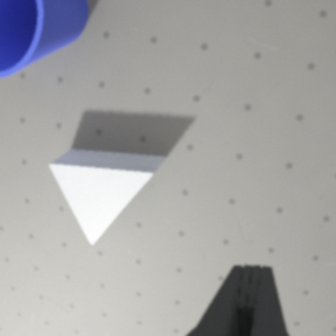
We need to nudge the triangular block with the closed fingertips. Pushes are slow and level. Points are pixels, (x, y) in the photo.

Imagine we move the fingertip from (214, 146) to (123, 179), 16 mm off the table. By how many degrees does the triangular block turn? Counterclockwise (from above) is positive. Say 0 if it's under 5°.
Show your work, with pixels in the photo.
In the photo, it goes mostly left.
The center of mass is at (104, 186).
The push's line passes through the center of mass.
Pushing left, through the center of mass, slides it with almost no turn.
Answer: 0
